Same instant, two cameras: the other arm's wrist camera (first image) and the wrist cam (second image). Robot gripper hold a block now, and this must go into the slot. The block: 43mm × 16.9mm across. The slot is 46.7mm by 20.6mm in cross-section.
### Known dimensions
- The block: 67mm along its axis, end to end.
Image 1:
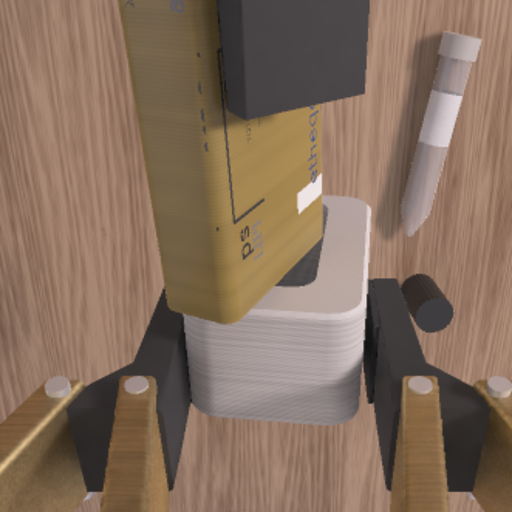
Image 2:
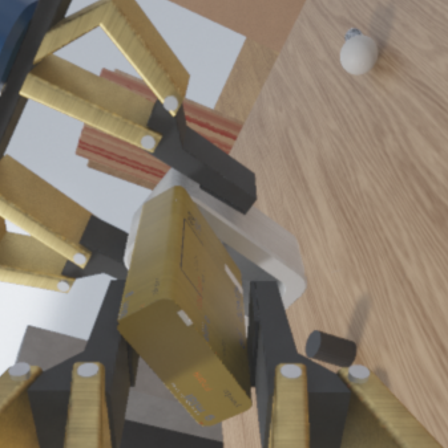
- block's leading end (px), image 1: (251, 267)
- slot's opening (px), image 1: (280, 238)
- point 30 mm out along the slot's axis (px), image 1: (280, 114)
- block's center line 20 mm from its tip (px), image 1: (244, 182)
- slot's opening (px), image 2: (225, 274)
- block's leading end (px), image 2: (193, 242)
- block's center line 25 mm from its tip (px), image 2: (191, 280)
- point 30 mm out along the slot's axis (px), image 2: (228, 326)
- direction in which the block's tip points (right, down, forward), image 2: [0.00, -0.56, 0.83]
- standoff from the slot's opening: 1.3 mm
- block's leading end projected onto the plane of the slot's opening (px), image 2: (193, 240)
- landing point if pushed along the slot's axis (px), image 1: (251, 272)
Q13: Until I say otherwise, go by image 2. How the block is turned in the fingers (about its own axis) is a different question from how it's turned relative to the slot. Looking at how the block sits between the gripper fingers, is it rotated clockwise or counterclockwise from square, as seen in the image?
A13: Counterclockwise
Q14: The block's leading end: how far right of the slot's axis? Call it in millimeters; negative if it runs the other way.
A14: -11.5
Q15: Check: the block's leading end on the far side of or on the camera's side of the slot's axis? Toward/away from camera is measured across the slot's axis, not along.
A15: camera's side
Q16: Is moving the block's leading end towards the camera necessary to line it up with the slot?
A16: no
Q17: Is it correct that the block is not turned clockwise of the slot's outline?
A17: No
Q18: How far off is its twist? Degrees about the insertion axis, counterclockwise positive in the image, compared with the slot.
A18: -20
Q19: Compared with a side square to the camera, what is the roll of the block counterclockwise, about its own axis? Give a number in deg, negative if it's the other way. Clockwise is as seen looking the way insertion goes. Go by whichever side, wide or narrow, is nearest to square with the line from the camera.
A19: 34
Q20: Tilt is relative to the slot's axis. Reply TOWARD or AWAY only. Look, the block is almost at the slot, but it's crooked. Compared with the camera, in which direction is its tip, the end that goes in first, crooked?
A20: AWAY
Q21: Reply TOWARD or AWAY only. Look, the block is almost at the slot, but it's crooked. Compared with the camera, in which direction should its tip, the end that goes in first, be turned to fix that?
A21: TOWARD
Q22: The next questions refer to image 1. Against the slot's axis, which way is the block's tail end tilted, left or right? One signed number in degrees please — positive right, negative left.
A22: -3
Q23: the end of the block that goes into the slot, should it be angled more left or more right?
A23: left
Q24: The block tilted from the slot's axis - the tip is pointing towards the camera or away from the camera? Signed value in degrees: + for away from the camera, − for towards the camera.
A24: 2
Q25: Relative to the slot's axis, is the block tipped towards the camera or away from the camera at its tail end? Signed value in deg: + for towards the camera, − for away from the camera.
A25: 2
